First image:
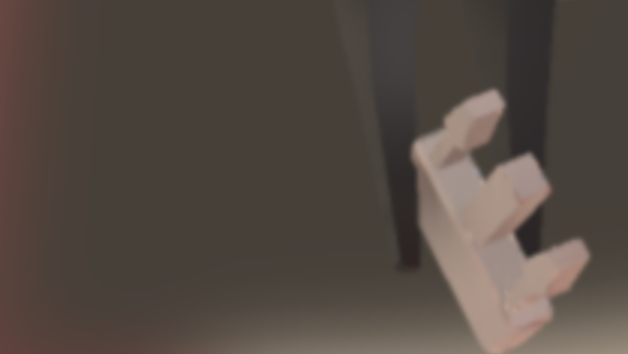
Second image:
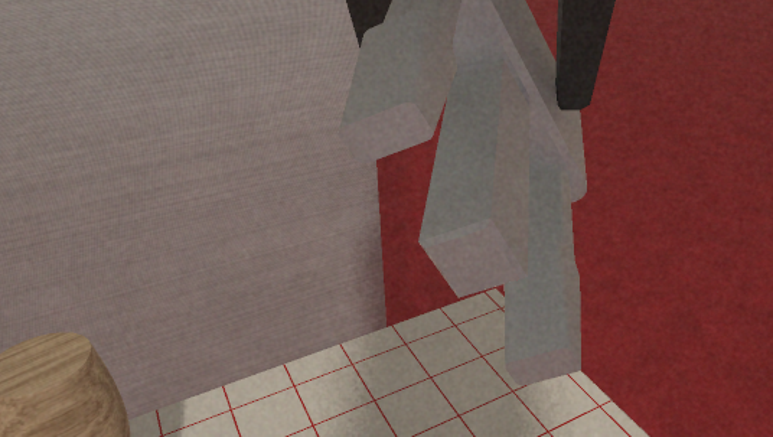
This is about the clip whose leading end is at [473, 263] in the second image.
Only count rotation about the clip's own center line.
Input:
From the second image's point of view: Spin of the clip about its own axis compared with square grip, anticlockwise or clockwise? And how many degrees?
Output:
Anticlockwise, 25°
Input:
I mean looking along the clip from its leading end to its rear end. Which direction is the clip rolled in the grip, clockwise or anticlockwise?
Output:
Anticlockwise
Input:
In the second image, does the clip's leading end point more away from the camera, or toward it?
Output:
Toward
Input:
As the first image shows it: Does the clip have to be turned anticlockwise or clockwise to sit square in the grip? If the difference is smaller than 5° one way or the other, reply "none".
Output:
Clockwise
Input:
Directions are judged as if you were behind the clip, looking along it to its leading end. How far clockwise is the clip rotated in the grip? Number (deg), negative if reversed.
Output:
25
